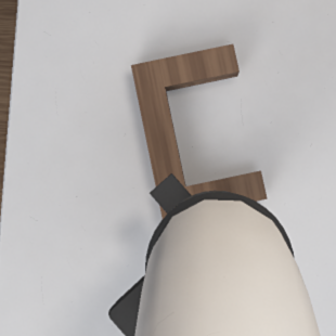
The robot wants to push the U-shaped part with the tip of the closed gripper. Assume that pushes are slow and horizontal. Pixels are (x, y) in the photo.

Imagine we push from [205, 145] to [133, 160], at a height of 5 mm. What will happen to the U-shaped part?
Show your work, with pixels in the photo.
In the photo, it goes mostly left.
The center of mass is at [186, 135].
The push's line passes below the center of mass.
Pushing left, below the center of mass, turns it clockwise.
Answer: It slides, and turns clockwise by about 15° (seen from above).
